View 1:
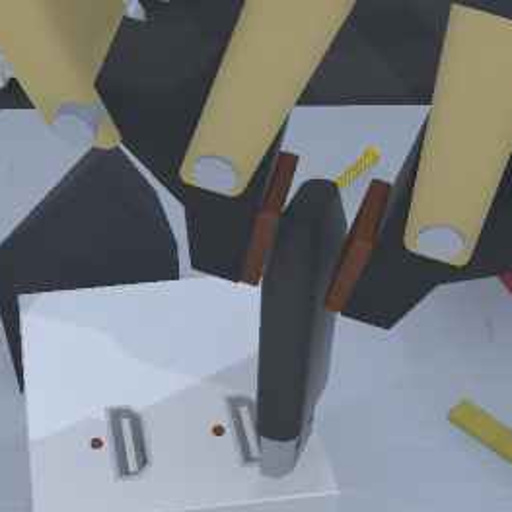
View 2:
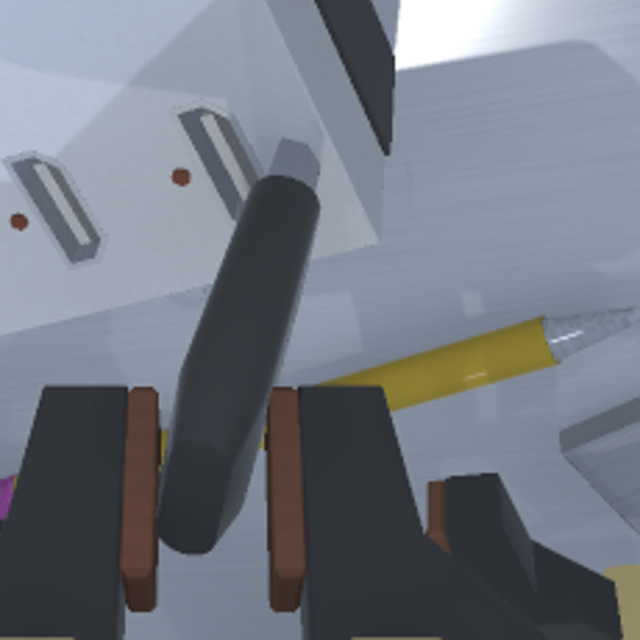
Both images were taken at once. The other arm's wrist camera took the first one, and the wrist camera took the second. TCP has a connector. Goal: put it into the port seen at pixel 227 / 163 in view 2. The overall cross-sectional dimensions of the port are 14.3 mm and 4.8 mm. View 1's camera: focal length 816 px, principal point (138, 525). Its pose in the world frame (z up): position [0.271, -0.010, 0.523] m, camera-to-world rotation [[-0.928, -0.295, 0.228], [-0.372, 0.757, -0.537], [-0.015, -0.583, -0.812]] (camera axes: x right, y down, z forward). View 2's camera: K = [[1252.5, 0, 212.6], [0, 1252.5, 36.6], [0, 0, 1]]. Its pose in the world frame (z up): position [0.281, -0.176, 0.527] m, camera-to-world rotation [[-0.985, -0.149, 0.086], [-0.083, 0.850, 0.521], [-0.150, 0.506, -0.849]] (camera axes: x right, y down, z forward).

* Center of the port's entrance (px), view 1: (250, 428)

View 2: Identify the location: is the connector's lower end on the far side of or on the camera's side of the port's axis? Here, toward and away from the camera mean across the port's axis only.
Far side

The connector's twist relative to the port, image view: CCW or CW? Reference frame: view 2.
CW

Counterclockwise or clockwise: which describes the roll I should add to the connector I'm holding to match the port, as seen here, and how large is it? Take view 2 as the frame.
Counterclockwise, 32.4°.
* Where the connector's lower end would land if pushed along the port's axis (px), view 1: (287, 451)
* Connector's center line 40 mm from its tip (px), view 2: (194, 494)

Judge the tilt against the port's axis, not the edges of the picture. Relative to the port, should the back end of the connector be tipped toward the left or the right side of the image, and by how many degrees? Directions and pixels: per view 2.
Toward the right side, 5.3 degrees

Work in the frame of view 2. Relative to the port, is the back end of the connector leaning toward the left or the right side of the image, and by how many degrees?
Toward the left side, 5.3 degrees
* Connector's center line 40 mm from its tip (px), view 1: (309, 206)

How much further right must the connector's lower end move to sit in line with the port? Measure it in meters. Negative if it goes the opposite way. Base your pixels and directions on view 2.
-0.0071

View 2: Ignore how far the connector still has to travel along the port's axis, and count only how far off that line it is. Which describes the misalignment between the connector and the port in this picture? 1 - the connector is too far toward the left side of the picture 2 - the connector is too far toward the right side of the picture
2
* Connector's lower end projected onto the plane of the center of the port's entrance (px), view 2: (291, 194)
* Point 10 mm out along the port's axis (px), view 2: (212, 225)

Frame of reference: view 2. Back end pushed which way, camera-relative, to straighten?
Away from the camera.
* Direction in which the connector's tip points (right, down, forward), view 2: [0.23, -0.44, 0.87]
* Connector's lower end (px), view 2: (291, 198)
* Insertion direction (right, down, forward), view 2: [0.15, -0.51, 0.85]
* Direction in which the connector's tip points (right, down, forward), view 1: [0.08, 0.65, 0.75]
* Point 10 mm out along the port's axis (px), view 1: (256, 383)
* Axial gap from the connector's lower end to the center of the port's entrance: 0.0007 m
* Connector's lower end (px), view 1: (288, 448)

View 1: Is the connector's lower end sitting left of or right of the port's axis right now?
Right

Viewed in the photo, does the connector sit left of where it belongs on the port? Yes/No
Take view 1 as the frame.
No

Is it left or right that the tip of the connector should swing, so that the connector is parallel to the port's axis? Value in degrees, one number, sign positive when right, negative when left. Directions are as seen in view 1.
-4.5

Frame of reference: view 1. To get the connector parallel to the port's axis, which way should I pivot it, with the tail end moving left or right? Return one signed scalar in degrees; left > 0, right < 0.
-4.5
